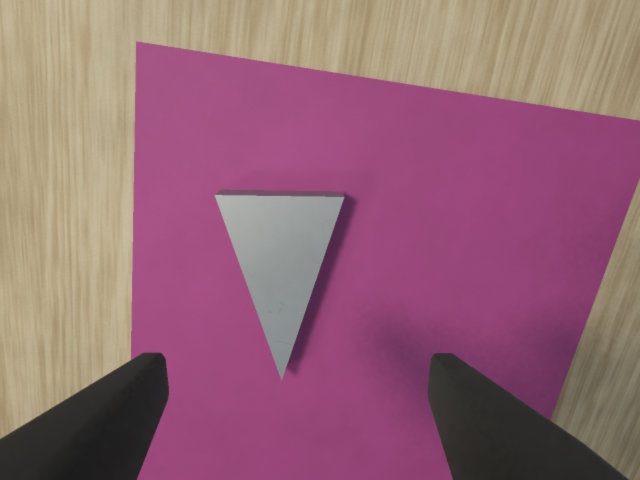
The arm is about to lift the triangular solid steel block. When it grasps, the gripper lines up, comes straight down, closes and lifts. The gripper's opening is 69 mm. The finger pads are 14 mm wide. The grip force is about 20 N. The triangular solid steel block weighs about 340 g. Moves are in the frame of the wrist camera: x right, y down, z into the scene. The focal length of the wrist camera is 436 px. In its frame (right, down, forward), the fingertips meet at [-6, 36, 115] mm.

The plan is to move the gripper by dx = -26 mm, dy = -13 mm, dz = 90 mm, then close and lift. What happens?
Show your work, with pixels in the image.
Open fingertips: [179, 287] and [326, 287]
Their height above the table: 31 mm
Way in: clear.
Between the pads: nothing. They close 17 mm short of it.
Answer: The fingers miss it, and close on air.
